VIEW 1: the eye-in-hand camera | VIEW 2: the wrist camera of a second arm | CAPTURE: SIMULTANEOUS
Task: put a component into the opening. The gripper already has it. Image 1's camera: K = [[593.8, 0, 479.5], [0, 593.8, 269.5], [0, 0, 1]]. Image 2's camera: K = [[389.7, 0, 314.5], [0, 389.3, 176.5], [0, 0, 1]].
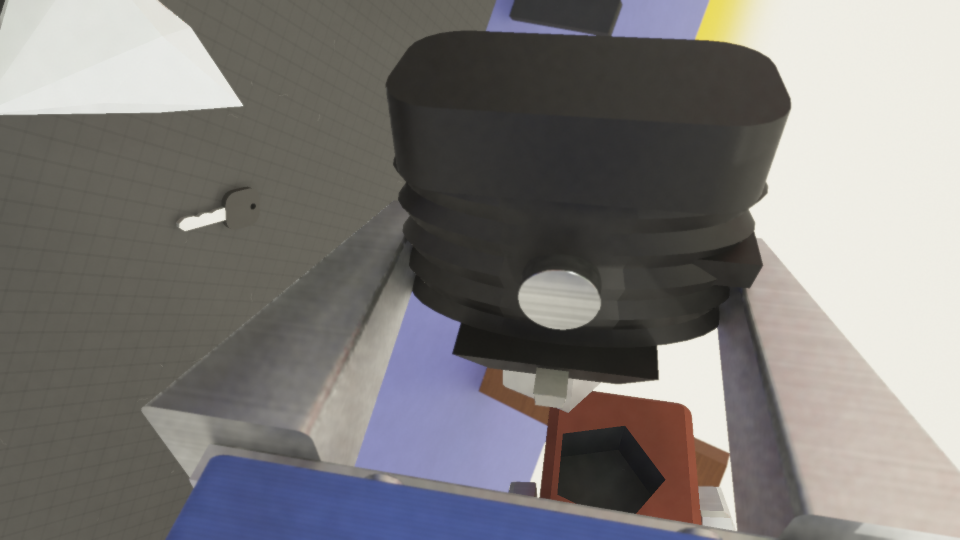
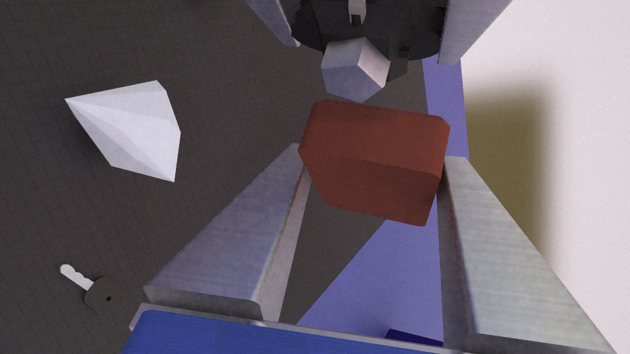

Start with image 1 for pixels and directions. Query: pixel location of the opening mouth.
(606, 470)
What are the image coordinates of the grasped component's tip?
(554, 366)
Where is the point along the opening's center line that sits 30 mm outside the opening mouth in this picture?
(627, 393)
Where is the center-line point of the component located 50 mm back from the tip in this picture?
(573, 158)
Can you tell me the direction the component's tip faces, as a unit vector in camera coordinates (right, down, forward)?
[0.03, 0.75, 0.66]
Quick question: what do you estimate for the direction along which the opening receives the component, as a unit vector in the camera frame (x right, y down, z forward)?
[0.01, 0.72, 0.69]
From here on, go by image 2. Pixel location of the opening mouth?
(371, 144)
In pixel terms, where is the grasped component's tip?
(349, 84)
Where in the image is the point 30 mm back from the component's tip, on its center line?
(368, 19)
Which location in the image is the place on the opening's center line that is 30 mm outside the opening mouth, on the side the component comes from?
(393, 64)
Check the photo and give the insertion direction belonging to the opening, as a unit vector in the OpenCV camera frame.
[-0.28, 0.91, -0.31]
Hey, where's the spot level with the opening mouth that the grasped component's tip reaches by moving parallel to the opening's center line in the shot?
(330, 146)
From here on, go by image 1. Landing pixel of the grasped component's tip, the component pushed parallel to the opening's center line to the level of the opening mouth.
(546, 430)
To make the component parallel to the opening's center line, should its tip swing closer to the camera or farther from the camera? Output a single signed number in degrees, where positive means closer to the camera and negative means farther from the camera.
-2
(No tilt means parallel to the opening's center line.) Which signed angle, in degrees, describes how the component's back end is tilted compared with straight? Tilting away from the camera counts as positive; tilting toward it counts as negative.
+2°
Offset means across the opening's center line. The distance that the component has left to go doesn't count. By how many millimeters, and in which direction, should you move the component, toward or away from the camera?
6 mm toward the camera
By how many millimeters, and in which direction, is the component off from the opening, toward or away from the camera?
6 mm away from the camera
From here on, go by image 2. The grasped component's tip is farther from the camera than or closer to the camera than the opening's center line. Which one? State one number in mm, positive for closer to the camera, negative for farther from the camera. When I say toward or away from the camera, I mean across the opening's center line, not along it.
-11
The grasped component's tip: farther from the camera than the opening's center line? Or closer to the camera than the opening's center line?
farther
